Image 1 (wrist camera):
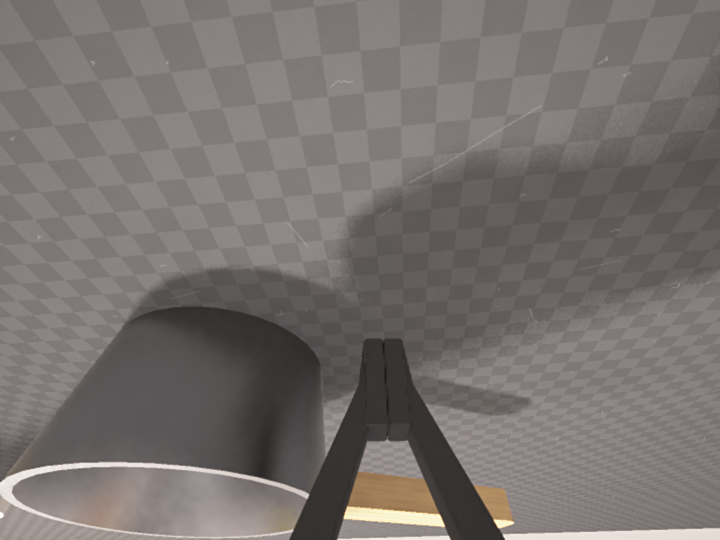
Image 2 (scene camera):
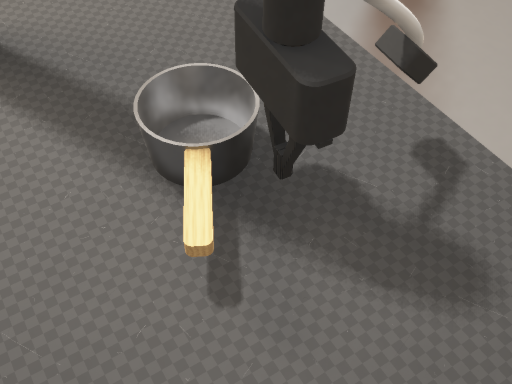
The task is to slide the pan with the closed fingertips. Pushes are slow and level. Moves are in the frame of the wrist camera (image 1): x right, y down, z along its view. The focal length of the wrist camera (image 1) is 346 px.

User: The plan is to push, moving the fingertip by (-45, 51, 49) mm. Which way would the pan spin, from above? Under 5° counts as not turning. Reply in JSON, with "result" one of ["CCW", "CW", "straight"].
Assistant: {"result": "CW"}

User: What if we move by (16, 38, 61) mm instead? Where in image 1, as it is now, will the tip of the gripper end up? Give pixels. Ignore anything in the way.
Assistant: (404, 391)

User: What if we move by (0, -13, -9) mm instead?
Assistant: (384, 316)

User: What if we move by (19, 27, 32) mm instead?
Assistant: (418, 389)

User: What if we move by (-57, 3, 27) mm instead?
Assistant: (253, 342)

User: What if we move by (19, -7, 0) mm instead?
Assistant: (431, 328)

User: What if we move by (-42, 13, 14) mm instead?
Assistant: (279, 370)
